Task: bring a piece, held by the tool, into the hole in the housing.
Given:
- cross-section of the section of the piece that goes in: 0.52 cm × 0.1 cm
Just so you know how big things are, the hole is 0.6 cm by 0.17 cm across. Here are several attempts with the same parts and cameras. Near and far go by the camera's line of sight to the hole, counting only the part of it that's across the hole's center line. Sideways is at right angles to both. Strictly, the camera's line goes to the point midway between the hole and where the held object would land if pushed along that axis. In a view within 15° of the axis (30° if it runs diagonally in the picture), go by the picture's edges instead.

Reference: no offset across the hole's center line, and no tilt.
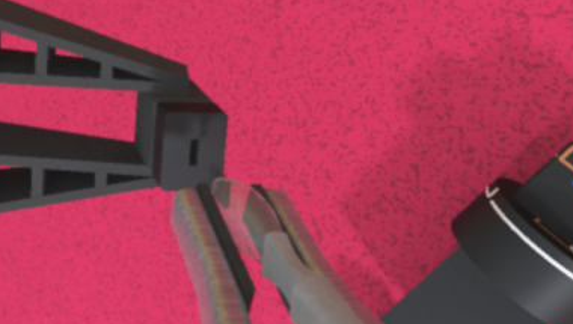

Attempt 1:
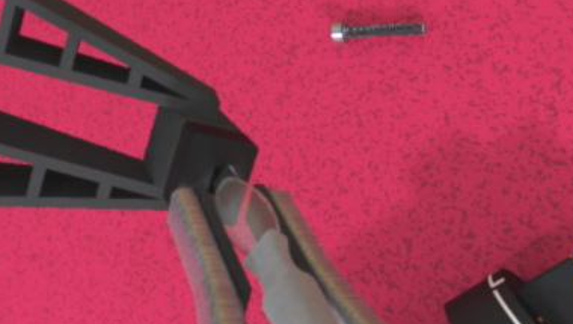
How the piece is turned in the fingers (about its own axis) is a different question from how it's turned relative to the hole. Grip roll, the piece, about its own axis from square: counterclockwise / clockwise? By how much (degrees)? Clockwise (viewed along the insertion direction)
Clockwise, 31 deg
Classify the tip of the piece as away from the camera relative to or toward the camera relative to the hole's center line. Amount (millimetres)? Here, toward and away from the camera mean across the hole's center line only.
Toward, 0.1 mm
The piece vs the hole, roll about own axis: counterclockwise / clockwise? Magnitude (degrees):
Clockwise, 20 deg
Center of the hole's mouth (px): [215, 180]
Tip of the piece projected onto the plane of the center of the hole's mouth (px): [221, 174]

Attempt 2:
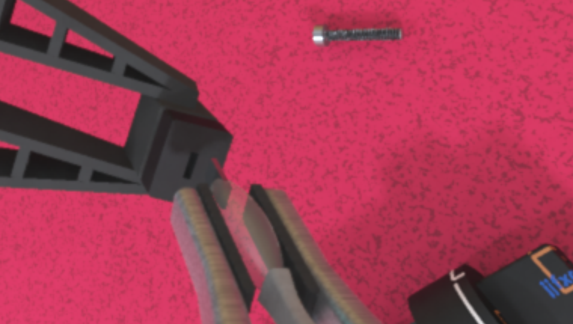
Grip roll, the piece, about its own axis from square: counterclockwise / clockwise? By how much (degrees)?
Clockwise, 4 deg
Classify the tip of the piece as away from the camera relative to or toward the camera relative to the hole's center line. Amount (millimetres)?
Toward, 2.0 mm
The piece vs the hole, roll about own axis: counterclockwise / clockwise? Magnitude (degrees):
Counterclockwise, 11 deg
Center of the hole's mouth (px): [190, 165]
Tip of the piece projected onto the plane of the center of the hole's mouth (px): [196, 150]

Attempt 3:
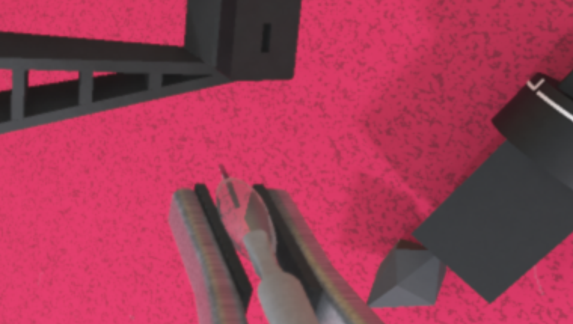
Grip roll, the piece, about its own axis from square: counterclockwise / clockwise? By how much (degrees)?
Counterclockwise, 23 deg
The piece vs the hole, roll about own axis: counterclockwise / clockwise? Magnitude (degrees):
Counterclockwise, 23 deg
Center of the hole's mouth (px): [266, 37]
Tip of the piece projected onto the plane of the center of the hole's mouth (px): [216, 167]

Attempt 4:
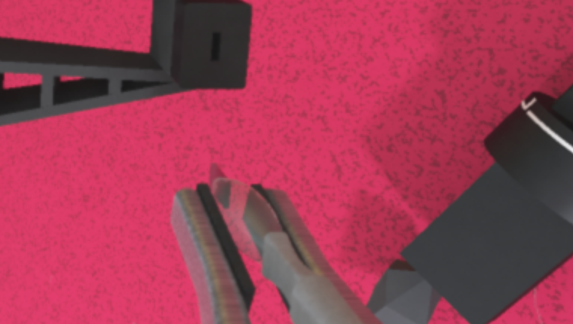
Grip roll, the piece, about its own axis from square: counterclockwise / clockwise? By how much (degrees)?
0 deg
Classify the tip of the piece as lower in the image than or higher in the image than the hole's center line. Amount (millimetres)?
Lower, 24.6 mm
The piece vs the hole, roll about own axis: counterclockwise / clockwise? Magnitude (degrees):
0 deg
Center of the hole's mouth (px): [215, 46]
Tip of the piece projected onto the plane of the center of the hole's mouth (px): [202, 163]
